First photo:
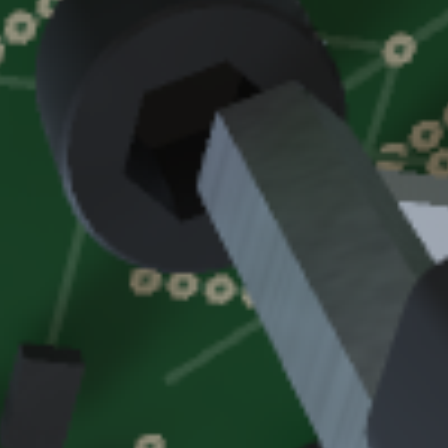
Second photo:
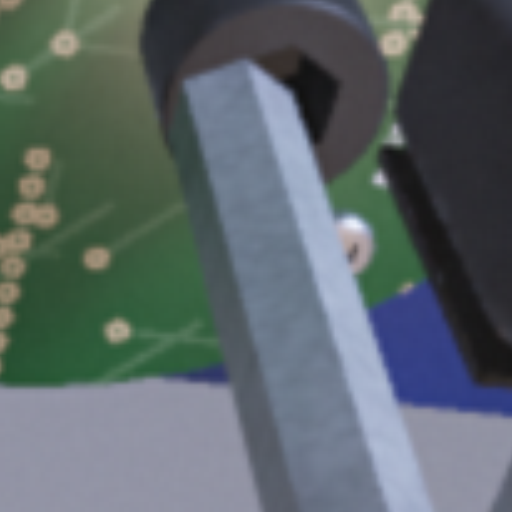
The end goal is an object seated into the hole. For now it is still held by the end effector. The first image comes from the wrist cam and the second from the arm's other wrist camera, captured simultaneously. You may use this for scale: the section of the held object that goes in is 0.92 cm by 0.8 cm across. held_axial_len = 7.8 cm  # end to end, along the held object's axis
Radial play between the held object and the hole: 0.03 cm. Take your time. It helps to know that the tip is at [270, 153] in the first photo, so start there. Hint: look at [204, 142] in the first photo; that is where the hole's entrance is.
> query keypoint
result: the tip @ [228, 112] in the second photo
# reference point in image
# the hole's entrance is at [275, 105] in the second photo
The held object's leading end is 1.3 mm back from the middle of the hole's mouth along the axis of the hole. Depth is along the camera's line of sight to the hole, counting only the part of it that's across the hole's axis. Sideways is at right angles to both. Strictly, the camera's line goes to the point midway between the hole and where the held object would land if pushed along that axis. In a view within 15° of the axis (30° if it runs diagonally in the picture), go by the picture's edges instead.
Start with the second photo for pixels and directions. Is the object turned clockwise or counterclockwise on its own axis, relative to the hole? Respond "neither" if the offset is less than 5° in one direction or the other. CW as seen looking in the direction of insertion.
neither
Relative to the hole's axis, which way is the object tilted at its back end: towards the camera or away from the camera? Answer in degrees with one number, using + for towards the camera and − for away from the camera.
-1
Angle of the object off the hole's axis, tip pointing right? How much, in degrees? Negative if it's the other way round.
+1
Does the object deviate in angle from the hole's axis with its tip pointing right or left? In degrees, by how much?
1° right
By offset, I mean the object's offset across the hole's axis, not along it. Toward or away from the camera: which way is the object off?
Toward the camera
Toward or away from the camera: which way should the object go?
Away from the camera
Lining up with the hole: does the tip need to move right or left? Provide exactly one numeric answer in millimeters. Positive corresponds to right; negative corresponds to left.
+3.3
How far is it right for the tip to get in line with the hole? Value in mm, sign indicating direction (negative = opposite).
+3.3
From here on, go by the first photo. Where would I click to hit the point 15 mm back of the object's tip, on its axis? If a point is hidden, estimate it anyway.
[329, 259]
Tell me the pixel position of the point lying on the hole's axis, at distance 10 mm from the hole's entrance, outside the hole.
[235, 213]
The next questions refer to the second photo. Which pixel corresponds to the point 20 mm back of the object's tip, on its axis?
[272, 261]
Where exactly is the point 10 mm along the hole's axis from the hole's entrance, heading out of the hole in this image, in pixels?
[300, 173]
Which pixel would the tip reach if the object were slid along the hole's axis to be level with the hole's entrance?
[225, 104]
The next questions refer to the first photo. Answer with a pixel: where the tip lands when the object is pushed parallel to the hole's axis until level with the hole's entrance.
[266, 145]
